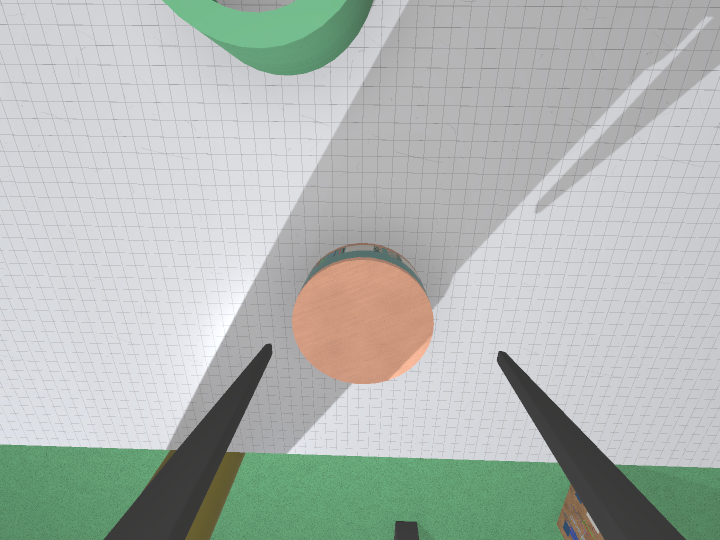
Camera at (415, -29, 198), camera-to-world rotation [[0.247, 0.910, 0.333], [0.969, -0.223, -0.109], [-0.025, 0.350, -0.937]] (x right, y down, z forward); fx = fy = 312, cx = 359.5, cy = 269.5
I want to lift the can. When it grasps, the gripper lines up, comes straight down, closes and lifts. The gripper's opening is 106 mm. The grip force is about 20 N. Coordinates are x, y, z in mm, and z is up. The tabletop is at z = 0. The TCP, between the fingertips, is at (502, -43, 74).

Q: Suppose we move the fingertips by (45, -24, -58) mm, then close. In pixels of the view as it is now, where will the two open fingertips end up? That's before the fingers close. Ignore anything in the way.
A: (286, 360) and (437, 365)

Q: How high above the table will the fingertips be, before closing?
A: 16 mm

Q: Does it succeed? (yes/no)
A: no

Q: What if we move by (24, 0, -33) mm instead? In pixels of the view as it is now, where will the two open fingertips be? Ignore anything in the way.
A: (301, 349) and (479, 354)

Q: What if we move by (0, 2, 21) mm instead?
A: (261, 377) and (522, 386)
